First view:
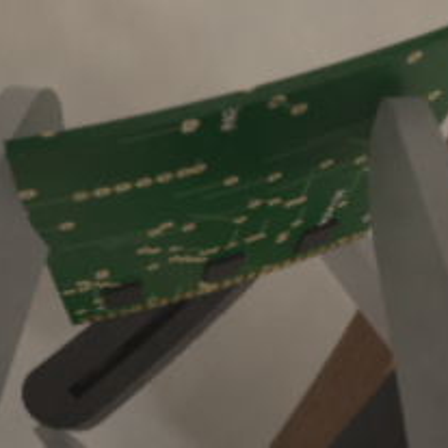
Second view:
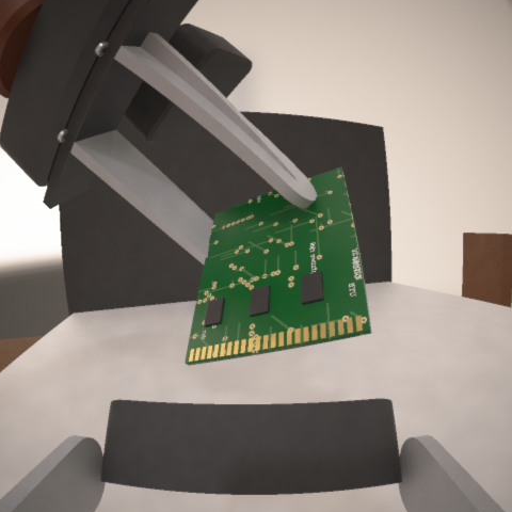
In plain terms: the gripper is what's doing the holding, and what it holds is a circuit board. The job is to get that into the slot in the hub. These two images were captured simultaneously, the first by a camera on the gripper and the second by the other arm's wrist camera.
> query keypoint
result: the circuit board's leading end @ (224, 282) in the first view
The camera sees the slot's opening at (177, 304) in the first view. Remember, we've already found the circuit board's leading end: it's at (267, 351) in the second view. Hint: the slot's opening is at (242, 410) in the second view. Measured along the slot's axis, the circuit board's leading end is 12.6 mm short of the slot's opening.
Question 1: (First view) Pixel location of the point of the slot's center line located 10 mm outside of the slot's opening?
(176, 293)

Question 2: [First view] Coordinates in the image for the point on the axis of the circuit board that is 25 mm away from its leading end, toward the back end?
(243, 228)

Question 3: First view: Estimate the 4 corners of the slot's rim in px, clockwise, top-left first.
(66, 390), (265, 209), (275, 217), (76, 400)

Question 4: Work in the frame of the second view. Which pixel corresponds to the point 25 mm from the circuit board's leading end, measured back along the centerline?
(271, 268)

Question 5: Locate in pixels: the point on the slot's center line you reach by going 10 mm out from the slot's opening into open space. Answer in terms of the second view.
(242, 369)

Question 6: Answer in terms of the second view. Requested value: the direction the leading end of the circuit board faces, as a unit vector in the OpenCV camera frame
[-0.07, 0.82, -0.56]

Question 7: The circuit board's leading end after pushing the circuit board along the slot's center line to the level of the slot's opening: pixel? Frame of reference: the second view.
(268, 404)

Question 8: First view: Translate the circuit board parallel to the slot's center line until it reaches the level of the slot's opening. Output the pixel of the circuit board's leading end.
(220, 298)

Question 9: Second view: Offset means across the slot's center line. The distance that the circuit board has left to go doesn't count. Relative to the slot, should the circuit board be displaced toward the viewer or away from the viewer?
Away from the viewer

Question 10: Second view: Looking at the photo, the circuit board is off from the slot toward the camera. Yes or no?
Yes

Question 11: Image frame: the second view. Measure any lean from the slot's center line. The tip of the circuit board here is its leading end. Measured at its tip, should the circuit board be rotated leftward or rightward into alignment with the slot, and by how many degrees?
Rightward, 4°

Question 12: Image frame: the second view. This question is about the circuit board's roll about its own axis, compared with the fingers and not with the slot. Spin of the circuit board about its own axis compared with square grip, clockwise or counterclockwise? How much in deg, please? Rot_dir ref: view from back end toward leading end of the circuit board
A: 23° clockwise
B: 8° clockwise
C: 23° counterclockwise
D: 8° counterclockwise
C

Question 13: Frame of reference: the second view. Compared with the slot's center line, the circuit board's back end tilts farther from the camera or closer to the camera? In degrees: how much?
0°

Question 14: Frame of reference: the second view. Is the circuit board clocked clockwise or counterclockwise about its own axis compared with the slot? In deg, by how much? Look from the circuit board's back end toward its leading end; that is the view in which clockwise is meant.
27° clockwise

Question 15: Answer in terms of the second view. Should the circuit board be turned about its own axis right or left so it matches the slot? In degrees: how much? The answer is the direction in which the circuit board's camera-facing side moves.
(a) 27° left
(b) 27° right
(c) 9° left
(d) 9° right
b

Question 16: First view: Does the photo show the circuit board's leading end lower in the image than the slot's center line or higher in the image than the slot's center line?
higher

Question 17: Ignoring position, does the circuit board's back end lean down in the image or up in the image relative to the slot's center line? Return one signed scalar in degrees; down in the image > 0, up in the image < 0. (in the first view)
-3

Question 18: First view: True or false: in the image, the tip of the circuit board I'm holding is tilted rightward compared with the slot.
False
